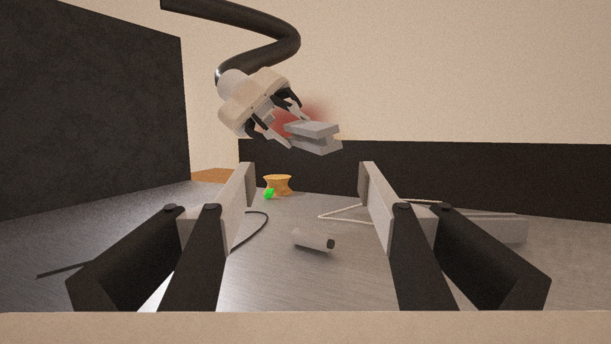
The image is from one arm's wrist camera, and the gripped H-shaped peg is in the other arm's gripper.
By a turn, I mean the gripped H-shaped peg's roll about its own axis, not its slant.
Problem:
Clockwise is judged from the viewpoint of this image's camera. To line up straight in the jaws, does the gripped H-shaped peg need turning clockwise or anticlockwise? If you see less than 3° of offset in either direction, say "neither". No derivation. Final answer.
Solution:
Anticlockwise
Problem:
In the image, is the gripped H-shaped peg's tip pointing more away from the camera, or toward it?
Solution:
Toward
